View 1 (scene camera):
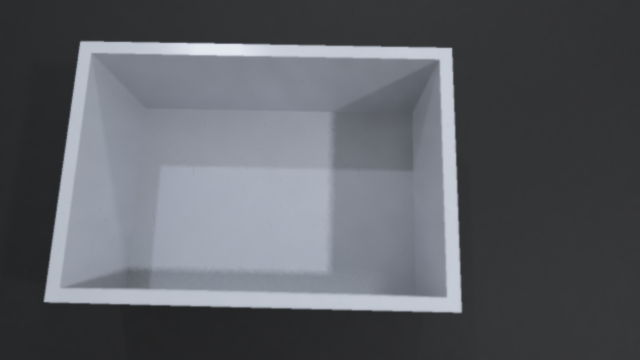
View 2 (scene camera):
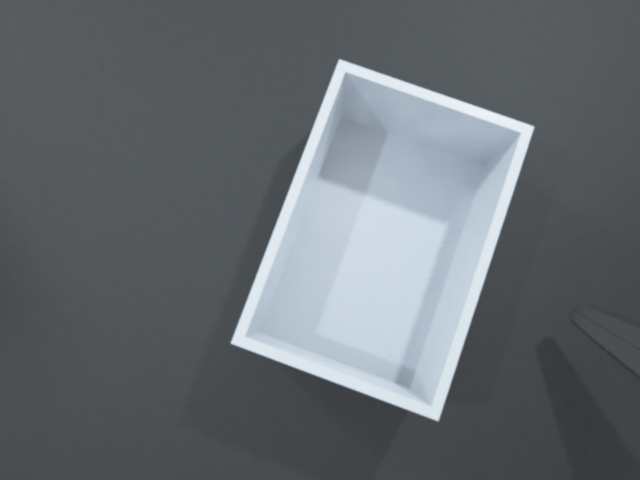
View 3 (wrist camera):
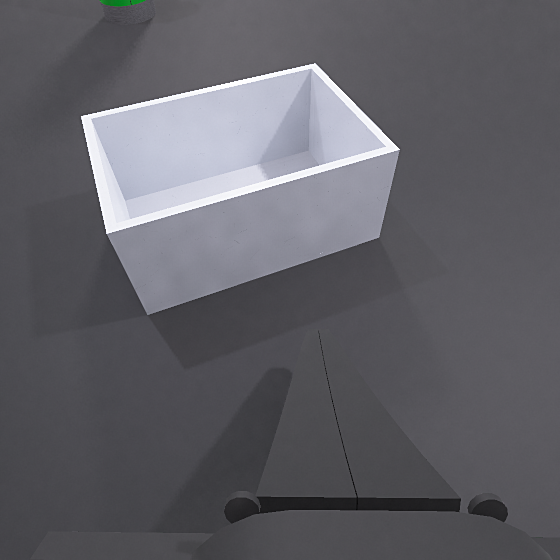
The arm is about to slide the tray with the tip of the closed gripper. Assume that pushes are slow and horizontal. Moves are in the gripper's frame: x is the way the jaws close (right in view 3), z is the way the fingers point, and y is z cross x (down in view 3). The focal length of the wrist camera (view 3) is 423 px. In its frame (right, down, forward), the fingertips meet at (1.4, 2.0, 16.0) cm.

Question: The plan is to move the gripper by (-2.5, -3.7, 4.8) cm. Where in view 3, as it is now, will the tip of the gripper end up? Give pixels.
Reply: (258, 220)

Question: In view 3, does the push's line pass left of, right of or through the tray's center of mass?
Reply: Through it

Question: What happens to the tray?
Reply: It slides along with almost no turn.
